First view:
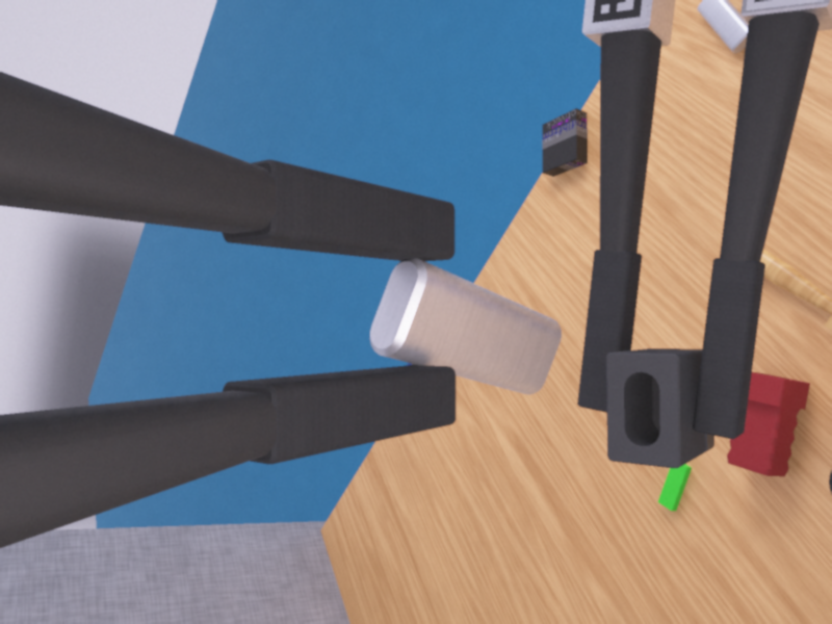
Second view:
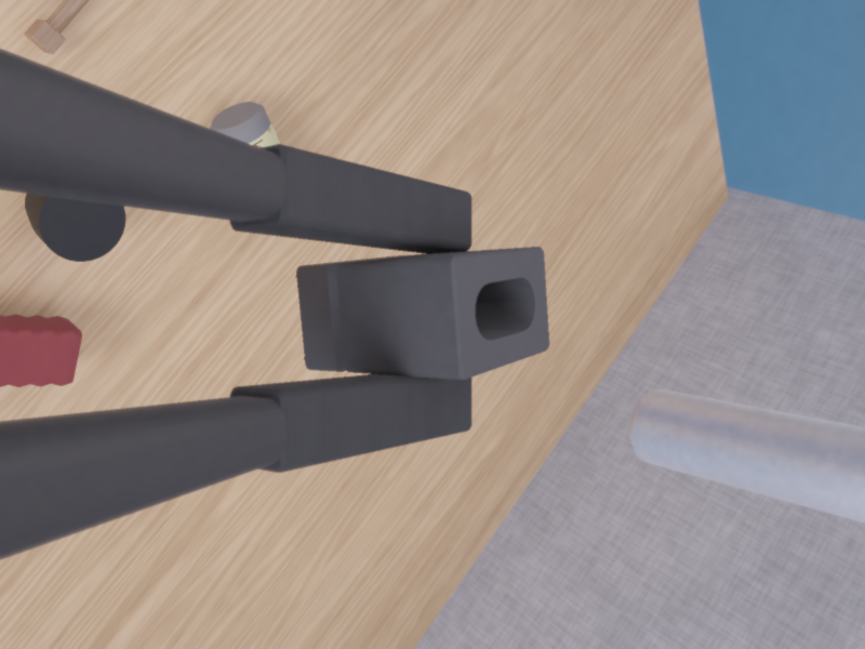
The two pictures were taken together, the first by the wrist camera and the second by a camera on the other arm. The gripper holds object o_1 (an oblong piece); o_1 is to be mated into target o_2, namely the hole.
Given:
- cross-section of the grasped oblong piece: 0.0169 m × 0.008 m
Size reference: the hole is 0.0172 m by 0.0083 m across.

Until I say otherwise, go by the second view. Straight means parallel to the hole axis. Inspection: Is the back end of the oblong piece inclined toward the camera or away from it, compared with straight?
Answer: The back end is inclined 12° toward the camera.

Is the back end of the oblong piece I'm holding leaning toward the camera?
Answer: Yes.

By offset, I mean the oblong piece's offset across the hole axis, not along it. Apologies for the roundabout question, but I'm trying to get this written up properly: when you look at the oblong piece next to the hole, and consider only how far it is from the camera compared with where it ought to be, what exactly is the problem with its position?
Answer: It's too close to the camera

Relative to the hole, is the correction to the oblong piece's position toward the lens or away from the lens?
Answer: Away from the lens

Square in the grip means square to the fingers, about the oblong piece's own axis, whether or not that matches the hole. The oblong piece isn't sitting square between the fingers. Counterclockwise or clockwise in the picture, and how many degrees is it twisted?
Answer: Clockwise, 17°

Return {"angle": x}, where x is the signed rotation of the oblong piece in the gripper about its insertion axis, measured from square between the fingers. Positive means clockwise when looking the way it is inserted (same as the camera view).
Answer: {"angle": 17}

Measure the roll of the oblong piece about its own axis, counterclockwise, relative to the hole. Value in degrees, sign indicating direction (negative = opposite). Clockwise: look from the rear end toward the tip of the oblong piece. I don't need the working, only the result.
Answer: -17

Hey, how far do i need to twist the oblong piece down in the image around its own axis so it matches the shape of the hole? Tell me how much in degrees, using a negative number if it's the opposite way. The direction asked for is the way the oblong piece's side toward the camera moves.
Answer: 17

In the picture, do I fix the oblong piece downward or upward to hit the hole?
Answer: Fix it upward in the picture.
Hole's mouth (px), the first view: [641, 409]
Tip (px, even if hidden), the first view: [539, 356]
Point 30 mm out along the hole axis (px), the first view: [591, 424]
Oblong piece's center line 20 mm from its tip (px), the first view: [486, 338]
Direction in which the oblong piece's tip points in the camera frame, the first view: [0.64, 0.23, 0.74]
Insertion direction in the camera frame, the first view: [0.60, 0.01, 0.80]
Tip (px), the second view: [666, 427]
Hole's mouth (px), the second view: [506, 308]
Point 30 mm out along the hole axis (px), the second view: [716, 306]
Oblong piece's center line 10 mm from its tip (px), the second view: [753, 447]
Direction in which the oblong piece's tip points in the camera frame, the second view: [-0.65, -0.10, 0.76]
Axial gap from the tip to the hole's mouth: 27.8 mm
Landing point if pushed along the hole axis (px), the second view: [463, 408]
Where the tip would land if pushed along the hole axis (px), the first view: [590, 351]
